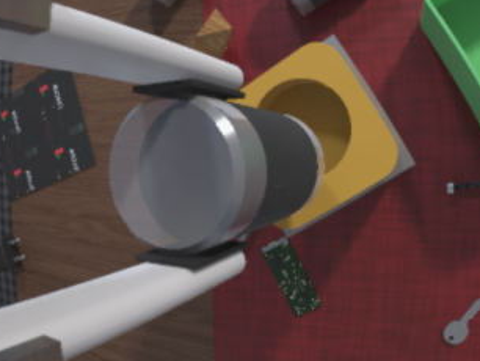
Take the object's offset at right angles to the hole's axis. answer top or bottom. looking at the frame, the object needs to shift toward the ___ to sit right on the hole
top

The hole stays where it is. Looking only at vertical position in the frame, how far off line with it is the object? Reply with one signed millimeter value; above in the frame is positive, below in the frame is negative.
-14.9 mm

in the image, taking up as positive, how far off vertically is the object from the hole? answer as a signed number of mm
-14.9 mm

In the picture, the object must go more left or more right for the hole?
More right

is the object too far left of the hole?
yes

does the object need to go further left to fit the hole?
no

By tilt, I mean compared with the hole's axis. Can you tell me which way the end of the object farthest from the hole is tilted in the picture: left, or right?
Left
